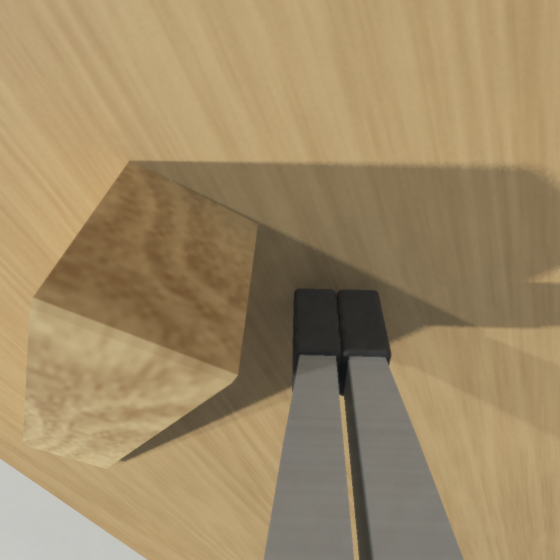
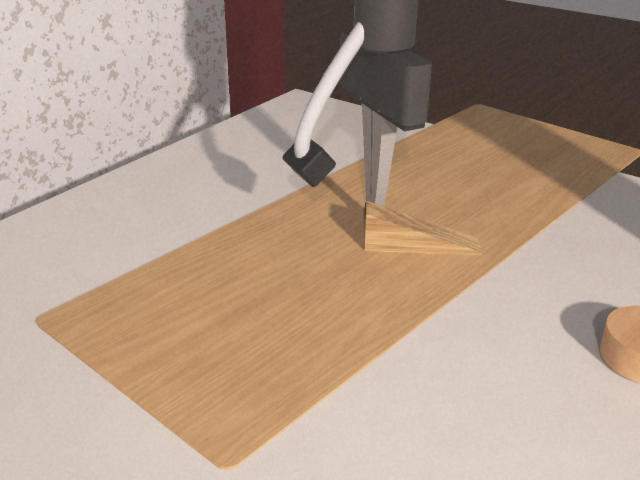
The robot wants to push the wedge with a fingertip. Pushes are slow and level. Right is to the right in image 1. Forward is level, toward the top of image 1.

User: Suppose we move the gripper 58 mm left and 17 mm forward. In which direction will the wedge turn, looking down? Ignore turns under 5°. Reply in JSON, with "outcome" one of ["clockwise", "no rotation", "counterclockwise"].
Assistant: {"outcome": "counterclockwise"}

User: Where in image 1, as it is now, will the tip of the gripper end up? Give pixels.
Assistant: [52, 243]

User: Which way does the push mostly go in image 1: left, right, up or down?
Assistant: left

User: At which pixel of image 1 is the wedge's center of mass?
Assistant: [117, 359]

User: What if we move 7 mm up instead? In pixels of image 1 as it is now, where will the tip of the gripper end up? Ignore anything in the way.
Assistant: [336, 335]
